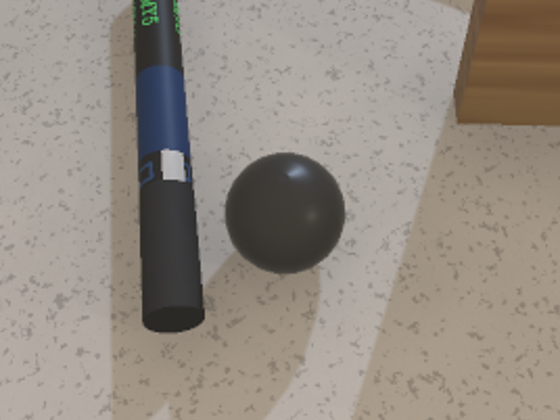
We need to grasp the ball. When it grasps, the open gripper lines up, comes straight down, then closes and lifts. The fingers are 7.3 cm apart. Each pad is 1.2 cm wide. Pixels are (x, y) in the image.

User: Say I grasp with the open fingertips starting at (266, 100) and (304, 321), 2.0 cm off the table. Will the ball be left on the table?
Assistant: No
